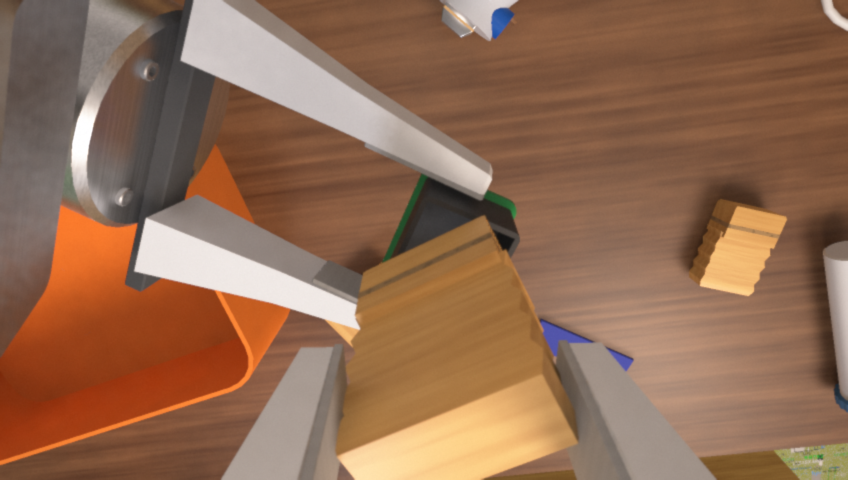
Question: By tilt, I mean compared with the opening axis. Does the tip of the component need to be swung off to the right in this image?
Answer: Yes.

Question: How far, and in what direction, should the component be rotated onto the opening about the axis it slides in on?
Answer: 39 degrees counterclockwise

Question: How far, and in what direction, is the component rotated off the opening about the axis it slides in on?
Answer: 39 degrees clockwise

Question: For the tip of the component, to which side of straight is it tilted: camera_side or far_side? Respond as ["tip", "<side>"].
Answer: ["tip", "camera_side"]

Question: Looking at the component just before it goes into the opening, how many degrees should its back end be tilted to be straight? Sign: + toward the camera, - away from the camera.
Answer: +2°

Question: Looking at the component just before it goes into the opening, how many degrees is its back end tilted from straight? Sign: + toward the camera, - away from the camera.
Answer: -2°

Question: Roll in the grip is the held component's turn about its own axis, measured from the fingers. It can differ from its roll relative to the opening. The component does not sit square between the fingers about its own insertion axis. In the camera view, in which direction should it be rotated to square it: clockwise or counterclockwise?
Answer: Clockwise

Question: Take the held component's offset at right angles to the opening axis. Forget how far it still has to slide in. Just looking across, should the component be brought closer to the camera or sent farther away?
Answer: farther away

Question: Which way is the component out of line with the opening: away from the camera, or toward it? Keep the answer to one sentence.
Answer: It is out of line toward the camera.

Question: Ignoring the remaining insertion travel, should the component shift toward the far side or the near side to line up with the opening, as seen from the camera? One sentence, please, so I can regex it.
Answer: It should shift toward the far side.
